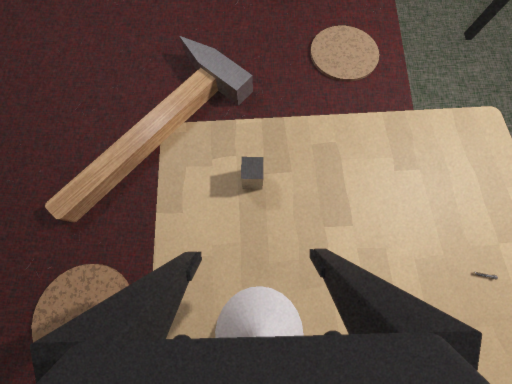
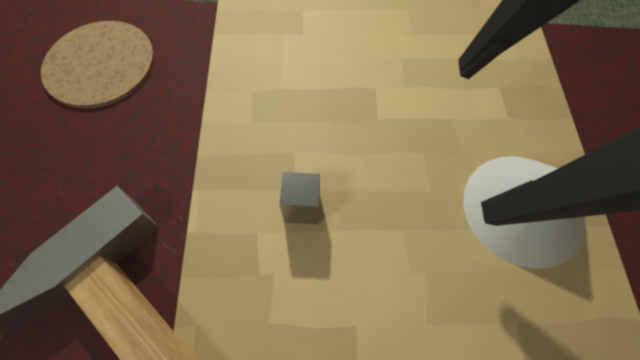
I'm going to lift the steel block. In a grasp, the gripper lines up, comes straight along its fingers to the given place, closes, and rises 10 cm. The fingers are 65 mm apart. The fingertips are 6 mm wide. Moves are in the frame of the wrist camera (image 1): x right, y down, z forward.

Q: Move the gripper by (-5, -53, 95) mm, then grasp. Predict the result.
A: It's held firmly, and lifts cleanly.
